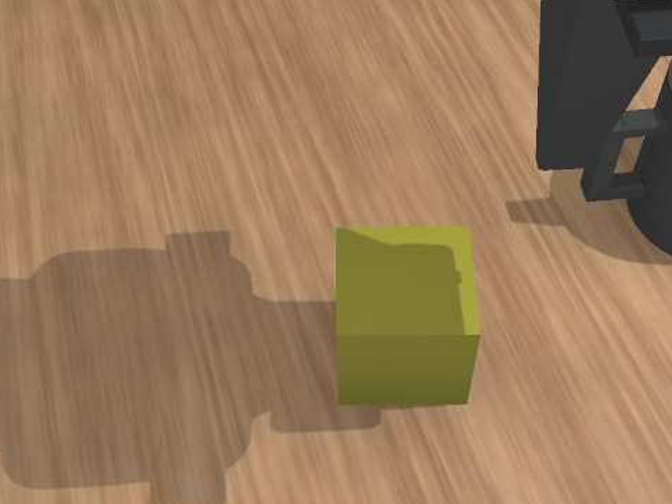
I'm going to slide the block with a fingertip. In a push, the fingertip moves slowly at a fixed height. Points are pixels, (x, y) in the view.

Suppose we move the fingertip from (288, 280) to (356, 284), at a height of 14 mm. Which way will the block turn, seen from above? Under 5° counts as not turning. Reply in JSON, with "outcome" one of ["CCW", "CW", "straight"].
{"outcome": "CW"}
